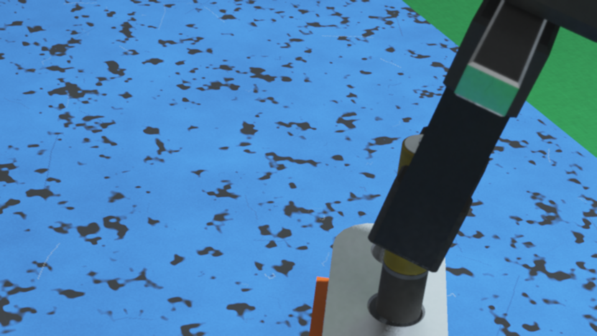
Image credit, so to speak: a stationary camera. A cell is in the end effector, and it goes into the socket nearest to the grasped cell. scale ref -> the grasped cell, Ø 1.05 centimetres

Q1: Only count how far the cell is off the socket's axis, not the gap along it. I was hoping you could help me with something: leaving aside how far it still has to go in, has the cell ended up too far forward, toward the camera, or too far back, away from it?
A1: forward
